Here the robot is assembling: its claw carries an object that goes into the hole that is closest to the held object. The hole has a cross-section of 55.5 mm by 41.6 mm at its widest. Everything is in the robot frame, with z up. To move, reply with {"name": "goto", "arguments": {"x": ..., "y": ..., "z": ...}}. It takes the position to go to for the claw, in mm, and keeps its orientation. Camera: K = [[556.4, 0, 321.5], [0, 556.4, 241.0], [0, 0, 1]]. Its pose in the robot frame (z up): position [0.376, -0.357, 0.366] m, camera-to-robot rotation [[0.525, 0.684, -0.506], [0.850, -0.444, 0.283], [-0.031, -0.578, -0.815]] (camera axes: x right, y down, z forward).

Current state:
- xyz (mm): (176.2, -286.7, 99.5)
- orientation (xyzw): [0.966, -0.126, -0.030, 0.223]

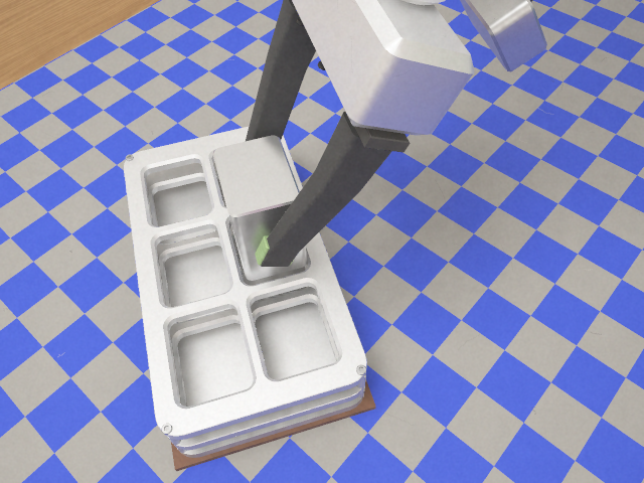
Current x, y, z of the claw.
(176.2, -286.7, 99.5)

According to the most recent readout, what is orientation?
[0.966, -0.126, -0.030, 0.223]

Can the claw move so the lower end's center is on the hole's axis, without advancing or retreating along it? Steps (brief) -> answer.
Now at (176.2, -286.7, 99.5)
Move by (-0.2, -0.7, 0.0)
x: 176.2 - 0.2 = 176.0
y: -286.7 - 0.7 = -287.4
z: 99.5 + 0.0 = 99.5
Answer: {"name": "goto", "arguments": {"x": 176.0, "y": -287.4, "z": 99.5}}
